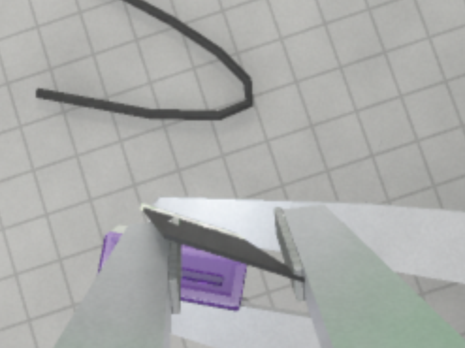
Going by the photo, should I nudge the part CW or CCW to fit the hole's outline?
Nudge it 8° CCW.

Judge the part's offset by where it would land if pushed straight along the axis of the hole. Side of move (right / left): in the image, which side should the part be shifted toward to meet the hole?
Left

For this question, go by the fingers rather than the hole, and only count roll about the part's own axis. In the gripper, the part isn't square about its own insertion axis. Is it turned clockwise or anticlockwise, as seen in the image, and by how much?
clockwise, 24°

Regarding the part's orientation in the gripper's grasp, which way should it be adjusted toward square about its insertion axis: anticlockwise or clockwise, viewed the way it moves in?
Anticlockwise

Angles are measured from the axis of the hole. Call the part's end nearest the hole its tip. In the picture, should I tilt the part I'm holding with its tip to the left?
No

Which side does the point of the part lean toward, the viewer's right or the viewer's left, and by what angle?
The viewer's left, 9°

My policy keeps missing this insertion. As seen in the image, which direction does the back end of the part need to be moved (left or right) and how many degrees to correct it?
Left, 9 degrees

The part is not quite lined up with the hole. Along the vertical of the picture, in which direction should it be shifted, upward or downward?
Downward

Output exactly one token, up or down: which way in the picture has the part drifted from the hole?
up

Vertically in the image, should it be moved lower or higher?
Lower
